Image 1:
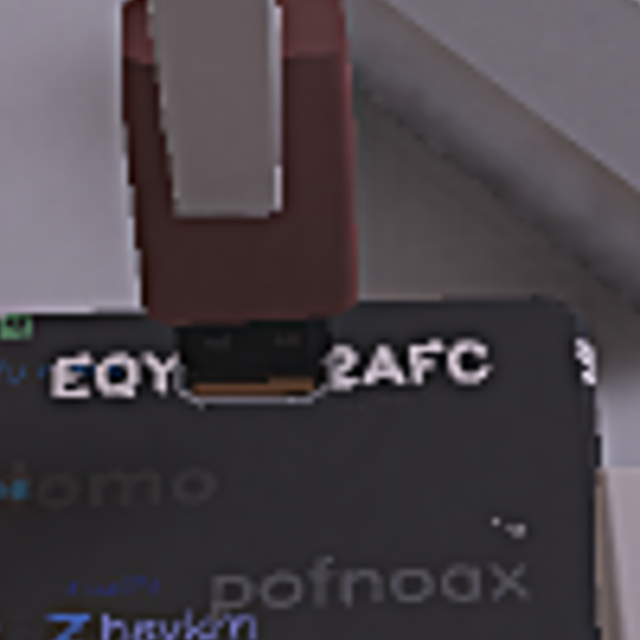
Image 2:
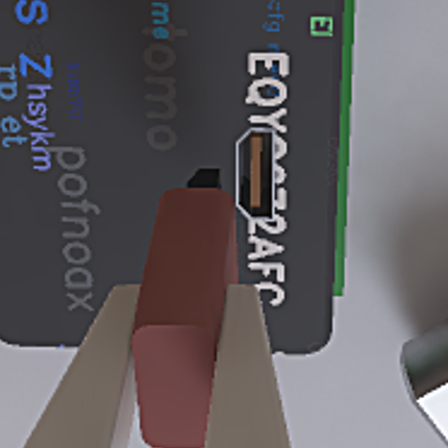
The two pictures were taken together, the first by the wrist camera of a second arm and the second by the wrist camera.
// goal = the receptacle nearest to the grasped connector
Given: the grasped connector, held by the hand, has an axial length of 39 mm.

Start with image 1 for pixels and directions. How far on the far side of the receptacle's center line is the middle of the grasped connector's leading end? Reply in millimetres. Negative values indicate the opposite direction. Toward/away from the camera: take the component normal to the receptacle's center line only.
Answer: -6.2

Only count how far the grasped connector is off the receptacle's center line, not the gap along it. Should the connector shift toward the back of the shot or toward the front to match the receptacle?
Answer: Toward the back

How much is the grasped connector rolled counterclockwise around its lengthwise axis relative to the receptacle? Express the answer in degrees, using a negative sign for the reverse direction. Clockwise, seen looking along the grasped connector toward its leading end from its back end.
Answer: 2
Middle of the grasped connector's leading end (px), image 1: x=254, y=357
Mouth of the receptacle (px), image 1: x=255, y=382
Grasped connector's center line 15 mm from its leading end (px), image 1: x=246, y=235
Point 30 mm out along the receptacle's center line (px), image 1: x=233, y=141
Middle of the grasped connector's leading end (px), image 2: x=206, y=211
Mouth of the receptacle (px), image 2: x=255, y=174
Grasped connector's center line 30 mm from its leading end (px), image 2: x=184, y=344
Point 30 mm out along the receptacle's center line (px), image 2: x=241, y=294
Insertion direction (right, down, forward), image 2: [0.00, -0.51, 0.86]
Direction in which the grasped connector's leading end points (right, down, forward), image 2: [0.00, -0.53, 0.85]
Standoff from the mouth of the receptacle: 9.4 mm
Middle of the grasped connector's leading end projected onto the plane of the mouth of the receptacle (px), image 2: x=212, y=177
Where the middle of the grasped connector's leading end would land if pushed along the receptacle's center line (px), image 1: x=261, y=428

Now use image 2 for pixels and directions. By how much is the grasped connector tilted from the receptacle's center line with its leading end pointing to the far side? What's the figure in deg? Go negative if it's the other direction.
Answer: -1
